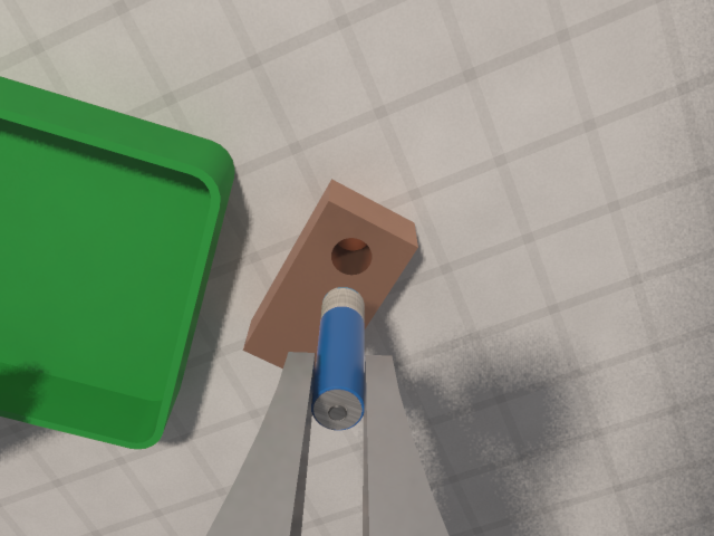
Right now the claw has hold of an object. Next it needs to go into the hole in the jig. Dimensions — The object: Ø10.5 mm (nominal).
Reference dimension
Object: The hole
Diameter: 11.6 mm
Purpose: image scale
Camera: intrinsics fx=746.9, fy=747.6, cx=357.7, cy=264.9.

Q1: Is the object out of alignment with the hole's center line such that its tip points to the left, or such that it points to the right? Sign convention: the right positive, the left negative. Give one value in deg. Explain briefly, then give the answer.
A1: Tip at (343, 304)
30 mm back along its center line: (339, 370)
If it were straight, that would be at (339, 372)
The difference has a component of 0.6 px to the right
At about 4.7 px/mm, that's 0.6 / 4.7 = 0.1 mm
Its back end leans asin(0.1 / 30) = 0° that way
Answer: 0

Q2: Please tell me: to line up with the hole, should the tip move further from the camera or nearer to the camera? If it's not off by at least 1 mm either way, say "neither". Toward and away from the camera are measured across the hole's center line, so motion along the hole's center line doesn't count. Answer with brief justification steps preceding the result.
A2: Tip at (343, 304), hole at (351, 256)
Gap along the axis ≈ 28.3 mm
Pushed straight in, it lands at (346, 256)
Its miss has a component of 0.5 px further from the camera
Scale that way ≈ 3.2 px/mm
Offset = 0.5 / 3.2 = 0.2 mm
Answer: neither

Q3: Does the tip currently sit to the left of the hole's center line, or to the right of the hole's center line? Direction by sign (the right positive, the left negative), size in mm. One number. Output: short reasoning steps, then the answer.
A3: Tip at (343, 304), hole at (351, 256)
Gap along the axis ≈ 28.3 mm
Pushed straight in, it lands at (346, 256)
Its miss has a component of 5.4 px to the left
Scale that way ≈ 3.53 px/mm
Offset = 5.4 / 3.53 = 1.5 mm
Answer: -1.5
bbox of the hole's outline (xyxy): [331, 238, 371, 274]
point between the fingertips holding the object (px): (339, 370)
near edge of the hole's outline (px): (352, 237)
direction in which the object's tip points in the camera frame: [0.01, -0.42, 0.91]
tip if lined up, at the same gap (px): (349, 304)
